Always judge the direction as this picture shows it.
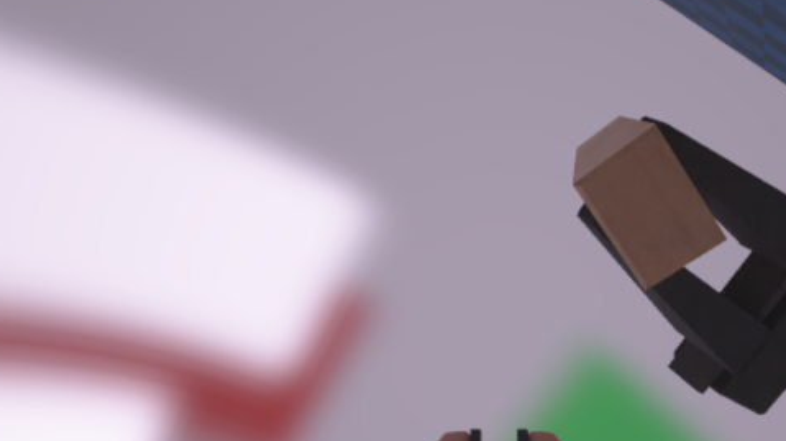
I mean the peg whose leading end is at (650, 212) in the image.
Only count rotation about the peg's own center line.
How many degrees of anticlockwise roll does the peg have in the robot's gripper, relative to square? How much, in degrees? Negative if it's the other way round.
-20
